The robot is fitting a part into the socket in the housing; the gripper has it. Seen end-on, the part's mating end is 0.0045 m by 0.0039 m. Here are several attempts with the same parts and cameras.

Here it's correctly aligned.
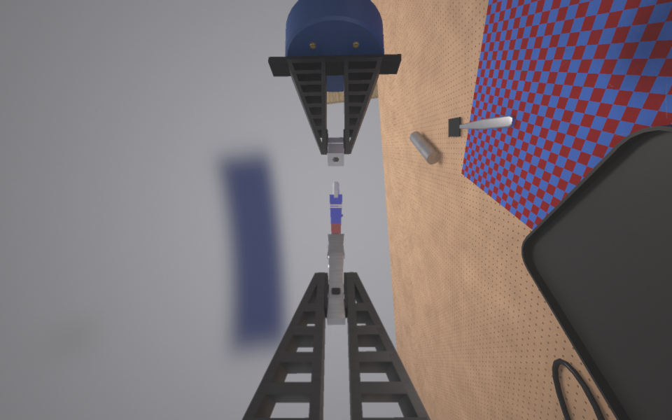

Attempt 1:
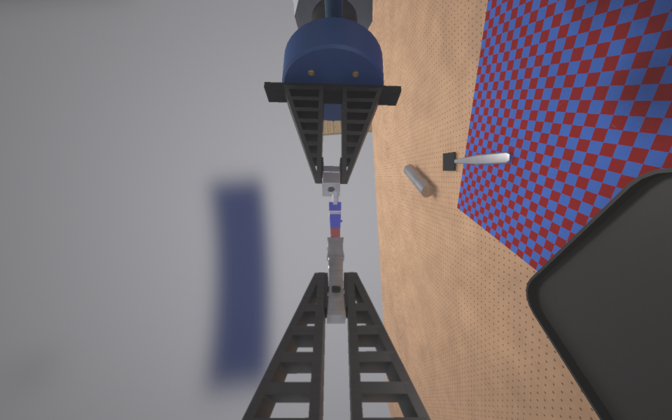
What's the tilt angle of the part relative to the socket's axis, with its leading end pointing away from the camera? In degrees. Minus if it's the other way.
0

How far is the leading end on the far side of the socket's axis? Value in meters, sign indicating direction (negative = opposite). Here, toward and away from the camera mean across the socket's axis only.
0.0025

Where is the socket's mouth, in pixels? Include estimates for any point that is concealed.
(331, 189)

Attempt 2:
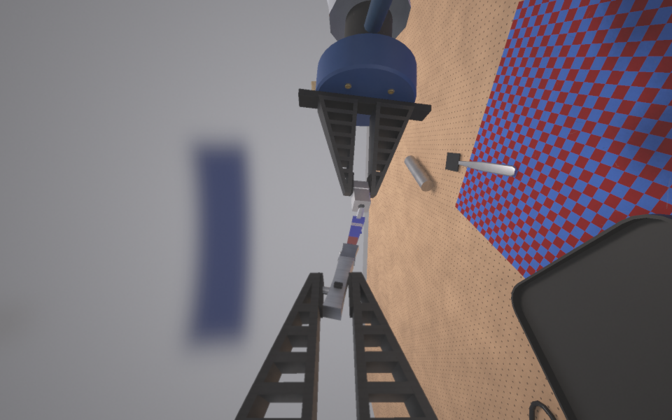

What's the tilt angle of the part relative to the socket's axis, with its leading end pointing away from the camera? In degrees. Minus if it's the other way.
19

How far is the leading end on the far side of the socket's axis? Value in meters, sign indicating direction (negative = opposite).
-0.0019

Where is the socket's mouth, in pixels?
(361, 206)

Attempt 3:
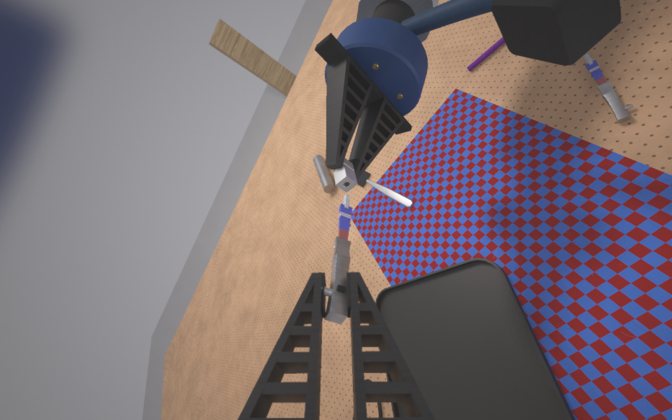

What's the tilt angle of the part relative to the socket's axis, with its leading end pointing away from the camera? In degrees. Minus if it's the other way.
15

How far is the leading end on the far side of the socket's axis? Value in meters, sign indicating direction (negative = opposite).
0.0013

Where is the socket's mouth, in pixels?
(346, 184)

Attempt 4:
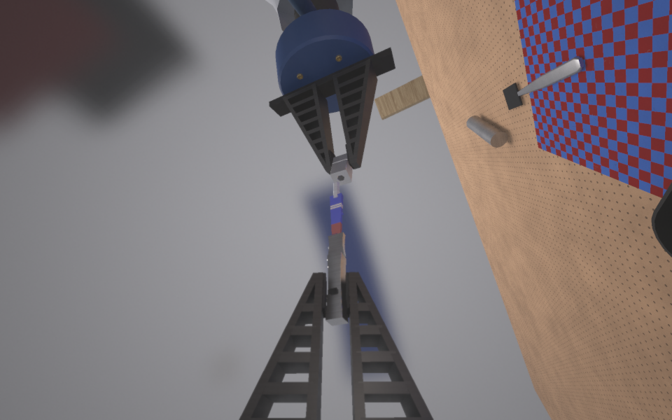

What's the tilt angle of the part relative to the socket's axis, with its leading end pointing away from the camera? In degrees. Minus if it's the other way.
-3

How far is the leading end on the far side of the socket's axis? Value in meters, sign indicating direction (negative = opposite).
-0.0023

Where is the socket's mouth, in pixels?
(340, 178)

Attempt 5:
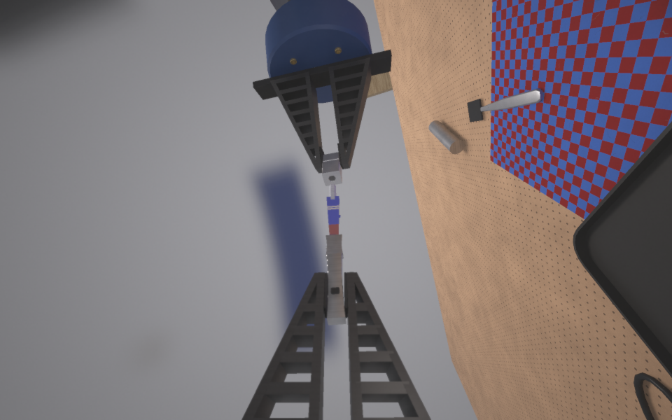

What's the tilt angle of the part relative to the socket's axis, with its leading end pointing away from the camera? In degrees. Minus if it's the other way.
2

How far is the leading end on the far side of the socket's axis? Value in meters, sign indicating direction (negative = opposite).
0.0011

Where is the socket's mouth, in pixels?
(332, 178)

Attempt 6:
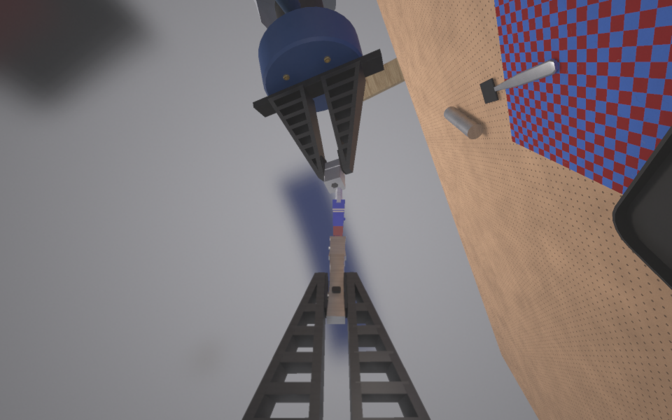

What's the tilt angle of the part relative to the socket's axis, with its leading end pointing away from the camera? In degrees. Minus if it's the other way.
4

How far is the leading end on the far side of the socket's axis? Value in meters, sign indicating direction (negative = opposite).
-0.0007

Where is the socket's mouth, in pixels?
(334, 185)

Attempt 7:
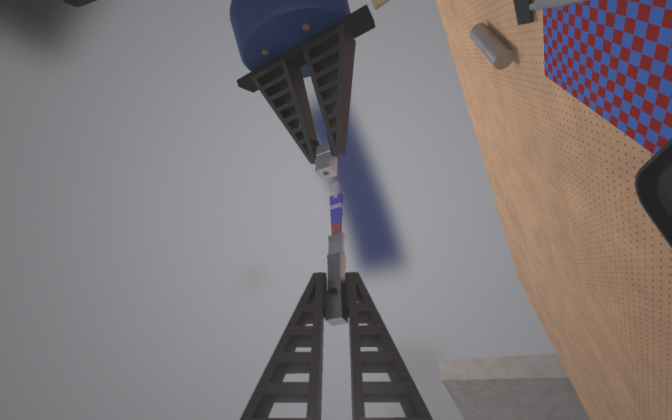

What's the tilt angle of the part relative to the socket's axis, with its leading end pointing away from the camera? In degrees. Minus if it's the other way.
16

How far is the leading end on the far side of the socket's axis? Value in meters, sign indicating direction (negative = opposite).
-0.0037

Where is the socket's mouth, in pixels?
(326, 173)
